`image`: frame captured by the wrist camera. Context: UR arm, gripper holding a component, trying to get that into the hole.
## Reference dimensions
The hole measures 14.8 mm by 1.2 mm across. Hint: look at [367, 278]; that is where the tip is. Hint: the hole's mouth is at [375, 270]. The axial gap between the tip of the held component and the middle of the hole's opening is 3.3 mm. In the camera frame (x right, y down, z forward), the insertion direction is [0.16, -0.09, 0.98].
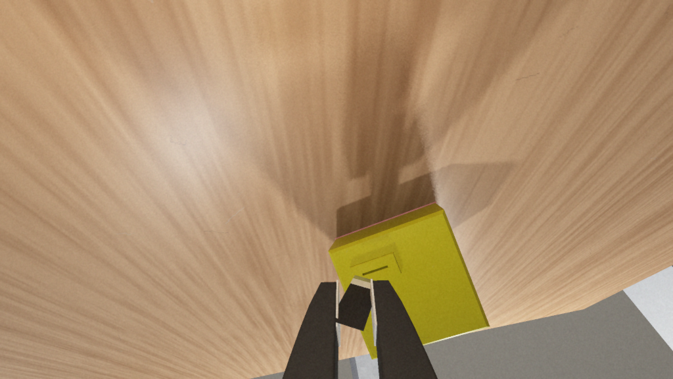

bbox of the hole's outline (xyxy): [362, 265, 388, 275]
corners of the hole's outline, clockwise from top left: [362, 273], [387, 265], [388, 267], [363, 275]
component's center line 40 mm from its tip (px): [348, 320]
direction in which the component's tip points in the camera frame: [0.28, -0.13, 0.95]
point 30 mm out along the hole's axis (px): [372, 294]
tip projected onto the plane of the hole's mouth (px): [367, 276]
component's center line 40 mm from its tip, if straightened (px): [361, 316]
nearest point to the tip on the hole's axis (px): [374, 272]
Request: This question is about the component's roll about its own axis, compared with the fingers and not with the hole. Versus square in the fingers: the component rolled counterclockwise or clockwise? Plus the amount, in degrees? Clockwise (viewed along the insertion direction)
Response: clockwise, 12 degrees
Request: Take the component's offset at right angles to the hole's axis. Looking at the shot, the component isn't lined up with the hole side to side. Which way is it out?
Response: Left
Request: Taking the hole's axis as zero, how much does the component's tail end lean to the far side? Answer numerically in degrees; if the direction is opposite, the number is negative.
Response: 4
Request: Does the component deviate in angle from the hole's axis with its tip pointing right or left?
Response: right
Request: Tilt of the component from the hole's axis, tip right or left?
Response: right
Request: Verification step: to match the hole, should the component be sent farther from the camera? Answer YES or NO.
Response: NO
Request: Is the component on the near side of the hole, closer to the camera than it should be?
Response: No
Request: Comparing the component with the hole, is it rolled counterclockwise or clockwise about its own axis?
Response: clockwise
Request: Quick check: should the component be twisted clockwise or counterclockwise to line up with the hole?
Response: counterclockwise
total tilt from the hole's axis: 8 degrees
